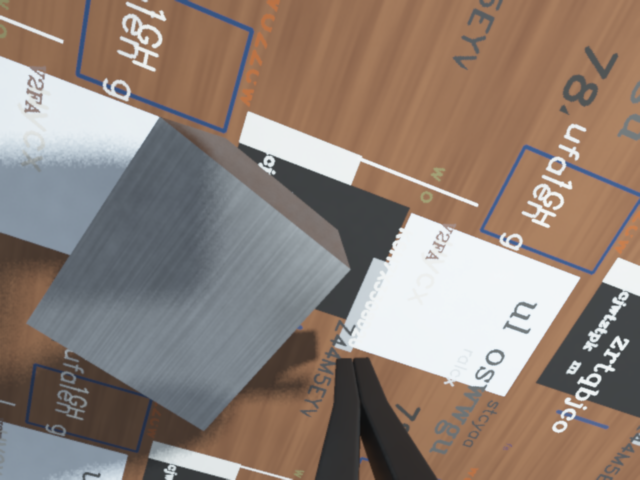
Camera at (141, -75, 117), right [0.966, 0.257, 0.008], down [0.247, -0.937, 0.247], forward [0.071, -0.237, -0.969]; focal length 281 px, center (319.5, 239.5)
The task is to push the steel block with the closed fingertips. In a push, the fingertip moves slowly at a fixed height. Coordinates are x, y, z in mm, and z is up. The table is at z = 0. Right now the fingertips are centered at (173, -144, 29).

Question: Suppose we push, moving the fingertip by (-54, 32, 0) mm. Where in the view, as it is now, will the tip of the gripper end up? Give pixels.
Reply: (224, 259)

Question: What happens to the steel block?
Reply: It slides, and turns counterclockwise by about 15° (seen from above).

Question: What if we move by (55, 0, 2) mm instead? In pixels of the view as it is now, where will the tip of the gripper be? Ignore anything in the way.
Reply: (493, 411)
